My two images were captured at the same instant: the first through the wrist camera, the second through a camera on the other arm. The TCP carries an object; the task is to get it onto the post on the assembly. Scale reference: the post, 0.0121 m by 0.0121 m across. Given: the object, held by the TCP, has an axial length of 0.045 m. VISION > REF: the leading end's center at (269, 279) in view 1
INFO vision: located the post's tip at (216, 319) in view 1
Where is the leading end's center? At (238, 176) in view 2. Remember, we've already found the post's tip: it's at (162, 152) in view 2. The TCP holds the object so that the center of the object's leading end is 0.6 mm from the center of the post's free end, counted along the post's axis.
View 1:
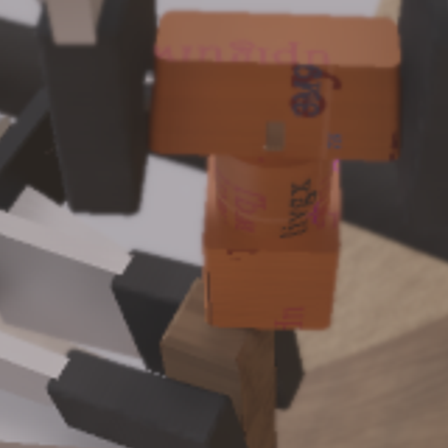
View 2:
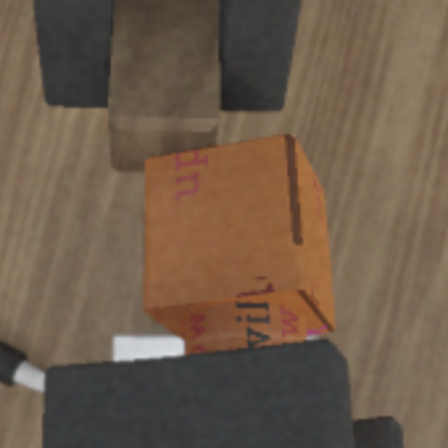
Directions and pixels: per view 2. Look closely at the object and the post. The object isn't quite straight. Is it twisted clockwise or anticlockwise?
anticlockwise
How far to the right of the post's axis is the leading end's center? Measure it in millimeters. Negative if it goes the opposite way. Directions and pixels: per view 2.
8.6
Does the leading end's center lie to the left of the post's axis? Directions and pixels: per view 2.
No
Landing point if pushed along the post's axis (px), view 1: (269, 281)
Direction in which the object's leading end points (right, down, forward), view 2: [-0.01, -0.82, 0.57]
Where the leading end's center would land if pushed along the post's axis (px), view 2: (237, 172)
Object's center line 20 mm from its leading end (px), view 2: (245, 342)
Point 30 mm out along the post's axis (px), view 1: (202, 177)
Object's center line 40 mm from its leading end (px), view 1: (277, 68)
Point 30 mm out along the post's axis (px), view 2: (157, 415)
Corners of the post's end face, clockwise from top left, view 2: (116, 129), (210, 131), (205, 174), (119, 172)
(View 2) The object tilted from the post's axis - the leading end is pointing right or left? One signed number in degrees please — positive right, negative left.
-1
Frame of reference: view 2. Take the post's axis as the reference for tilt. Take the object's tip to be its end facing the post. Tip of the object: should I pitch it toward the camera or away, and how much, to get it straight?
Away, 2°
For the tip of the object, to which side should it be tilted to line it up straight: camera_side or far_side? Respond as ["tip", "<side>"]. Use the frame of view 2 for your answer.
["tip", "far_side"]
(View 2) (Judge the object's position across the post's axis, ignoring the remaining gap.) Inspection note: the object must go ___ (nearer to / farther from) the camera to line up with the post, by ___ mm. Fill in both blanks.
Nearer to, 4.8 mm
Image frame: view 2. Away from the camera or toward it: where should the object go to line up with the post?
Toward it
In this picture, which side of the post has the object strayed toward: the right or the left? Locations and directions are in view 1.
It has strayed toward the right.
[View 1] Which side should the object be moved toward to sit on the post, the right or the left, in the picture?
left
